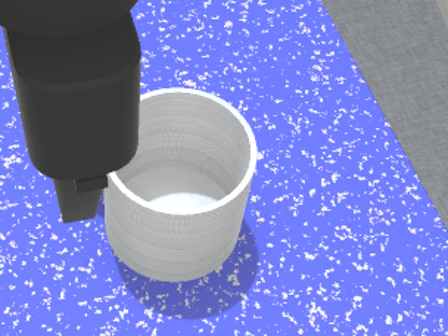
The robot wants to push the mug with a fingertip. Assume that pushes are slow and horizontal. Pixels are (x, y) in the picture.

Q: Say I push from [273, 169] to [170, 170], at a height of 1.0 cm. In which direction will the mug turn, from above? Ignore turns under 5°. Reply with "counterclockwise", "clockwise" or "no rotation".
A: counterclockwise
